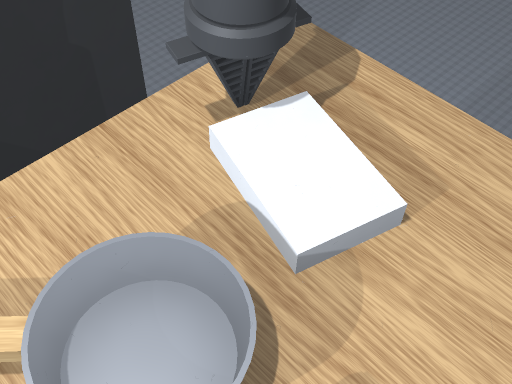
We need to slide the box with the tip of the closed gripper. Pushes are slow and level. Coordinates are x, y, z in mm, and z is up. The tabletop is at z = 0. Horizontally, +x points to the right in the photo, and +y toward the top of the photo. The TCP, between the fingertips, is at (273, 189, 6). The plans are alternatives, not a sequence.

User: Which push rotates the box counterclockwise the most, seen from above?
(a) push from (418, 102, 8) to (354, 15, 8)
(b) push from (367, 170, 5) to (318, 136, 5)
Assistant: (b)

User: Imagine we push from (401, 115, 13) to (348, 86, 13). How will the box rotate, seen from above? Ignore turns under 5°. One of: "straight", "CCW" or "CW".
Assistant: CW

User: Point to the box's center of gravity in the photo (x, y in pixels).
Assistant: (301, 173)

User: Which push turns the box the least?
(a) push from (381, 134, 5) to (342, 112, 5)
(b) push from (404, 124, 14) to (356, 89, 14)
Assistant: (a)

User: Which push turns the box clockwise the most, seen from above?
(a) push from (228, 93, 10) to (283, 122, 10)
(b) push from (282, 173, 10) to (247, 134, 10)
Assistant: (a)

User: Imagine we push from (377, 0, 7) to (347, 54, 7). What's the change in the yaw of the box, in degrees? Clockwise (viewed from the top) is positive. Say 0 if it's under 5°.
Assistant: 0

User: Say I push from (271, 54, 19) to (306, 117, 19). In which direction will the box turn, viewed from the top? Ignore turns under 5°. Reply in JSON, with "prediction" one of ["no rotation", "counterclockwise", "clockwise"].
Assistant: {"prediction": "clockwise"}

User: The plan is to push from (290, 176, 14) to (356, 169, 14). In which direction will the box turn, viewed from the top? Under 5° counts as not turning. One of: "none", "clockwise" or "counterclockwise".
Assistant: clockwise

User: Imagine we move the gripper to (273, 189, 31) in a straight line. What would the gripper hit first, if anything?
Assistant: Nothing
